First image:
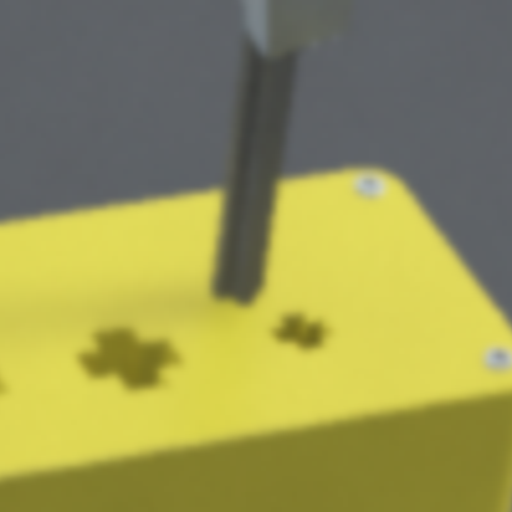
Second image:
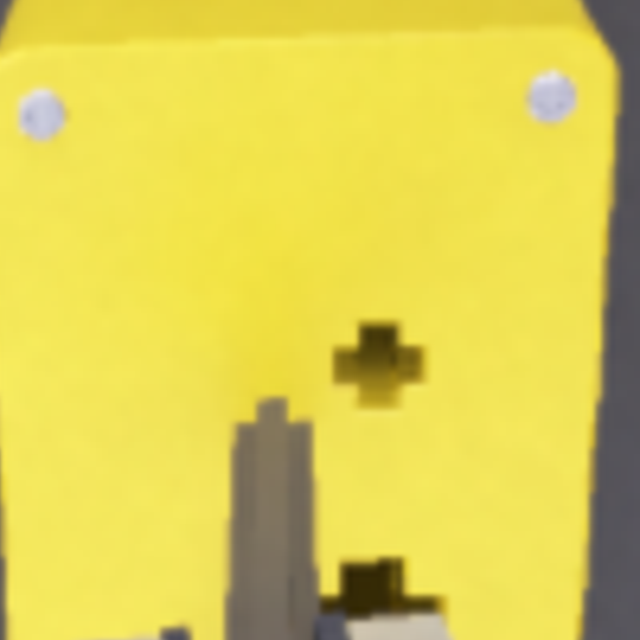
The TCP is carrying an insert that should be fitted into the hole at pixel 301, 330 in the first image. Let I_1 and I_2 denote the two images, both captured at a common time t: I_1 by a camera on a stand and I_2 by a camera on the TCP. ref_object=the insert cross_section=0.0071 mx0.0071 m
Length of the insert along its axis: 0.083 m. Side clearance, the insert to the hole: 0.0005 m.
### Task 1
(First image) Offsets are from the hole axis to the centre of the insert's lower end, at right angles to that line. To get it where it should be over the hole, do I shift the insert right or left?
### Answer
right
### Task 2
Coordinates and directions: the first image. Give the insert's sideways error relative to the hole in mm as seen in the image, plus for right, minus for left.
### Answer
-9.5 mm
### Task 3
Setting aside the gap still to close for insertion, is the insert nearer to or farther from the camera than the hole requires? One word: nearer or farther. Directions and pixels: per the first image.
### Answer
farther
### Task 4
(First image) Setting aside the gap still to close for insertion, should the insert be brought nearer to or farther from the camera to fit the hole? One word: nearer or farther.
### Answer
nearer
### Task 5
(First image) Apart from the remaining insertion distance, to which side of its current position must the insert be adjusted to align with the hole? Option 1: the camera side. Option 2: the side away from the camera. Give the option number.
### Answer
1
